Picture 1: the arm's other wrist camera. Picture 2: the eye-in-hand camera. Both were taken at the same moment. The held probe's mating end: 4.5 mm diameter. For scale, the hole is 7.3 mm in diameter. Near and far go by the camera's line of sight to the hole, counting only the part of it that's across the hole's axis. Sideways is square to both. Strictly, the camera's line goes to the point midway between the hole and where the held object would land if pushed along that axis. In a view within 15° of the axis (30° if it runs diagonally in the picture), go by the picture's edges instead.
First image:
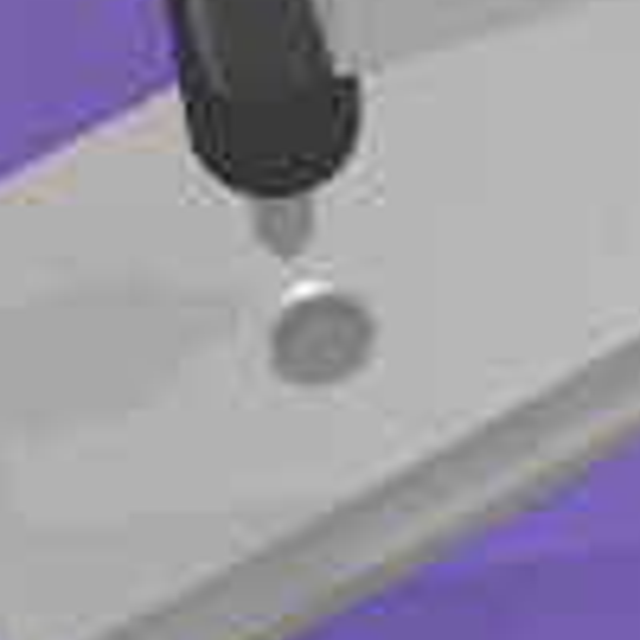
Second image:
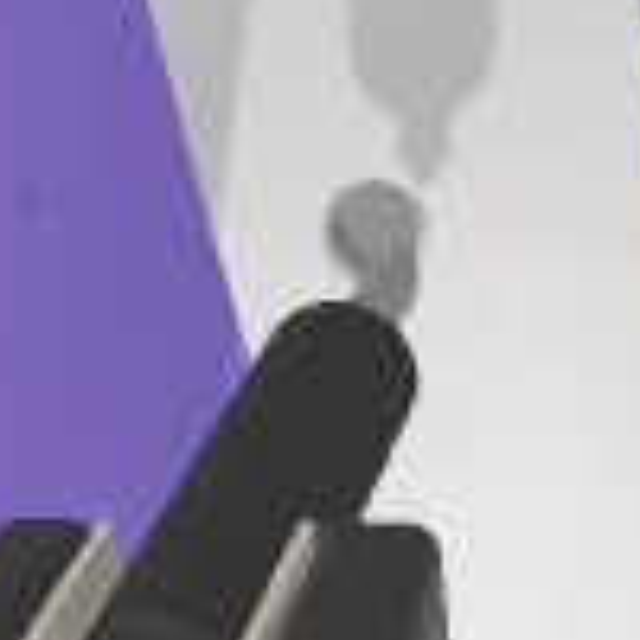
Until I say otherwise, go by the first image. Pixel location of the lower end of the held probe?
(287, 257)

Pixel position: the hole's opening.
(318, 332)

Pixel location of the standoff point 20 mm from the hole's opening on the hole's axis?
(271, 218)

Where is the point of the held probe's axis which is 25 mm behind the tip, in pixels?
(273, 117)

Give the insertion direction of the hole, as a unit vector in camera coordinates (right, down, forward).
[0.14, 0.52, 0.84]

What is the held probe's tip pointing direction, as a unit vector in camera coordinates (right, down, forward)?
[0.00, 0.47, 0.88]

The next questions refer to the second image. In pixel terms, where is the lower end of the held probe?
(409, 249)

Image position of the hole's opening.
(375, 233)

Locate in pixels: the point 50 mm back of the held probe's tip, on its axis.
(250, 542)

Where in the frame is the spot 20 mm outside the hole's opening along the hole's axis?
(344, 298)

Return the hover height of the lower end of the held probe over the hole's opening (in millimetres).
6.8 mm

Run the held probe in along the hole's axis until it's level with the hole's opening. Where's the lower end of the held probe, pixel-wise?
(417, 228)

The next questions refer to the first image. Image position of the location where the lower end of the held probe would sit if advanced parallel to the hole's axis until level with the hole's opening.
(302, 294)

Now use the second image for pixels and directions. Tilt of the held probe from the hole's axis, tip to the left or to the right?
right

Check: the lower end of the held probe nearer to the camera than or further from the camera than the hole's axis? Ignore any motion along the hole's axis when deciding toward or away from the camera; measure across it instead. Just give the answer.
nearer

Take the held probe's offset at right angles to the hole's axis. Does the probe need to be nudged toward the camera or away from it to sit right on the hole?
Away from it

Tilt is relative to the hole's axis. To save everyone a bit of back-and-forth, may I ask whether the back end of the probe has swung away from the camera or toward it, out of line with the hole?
Away
